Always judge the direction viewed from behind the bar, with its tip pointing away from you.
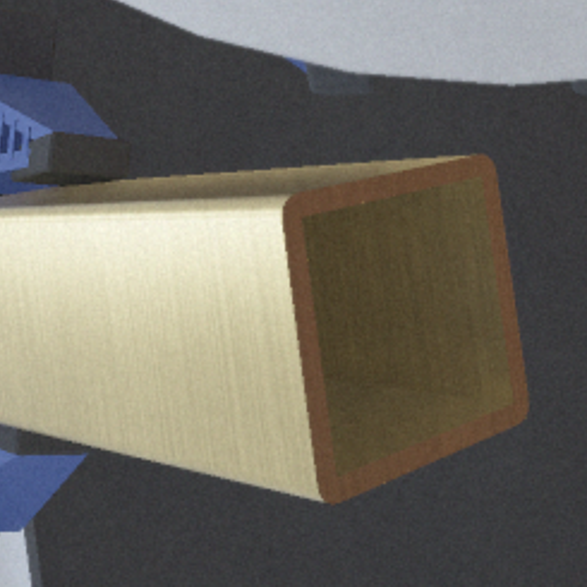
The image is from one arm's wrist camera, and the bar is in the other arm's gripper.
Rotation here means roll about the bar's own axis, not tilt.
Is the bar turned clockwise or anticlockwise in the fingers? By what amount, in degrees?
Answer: Clockwise, 15°
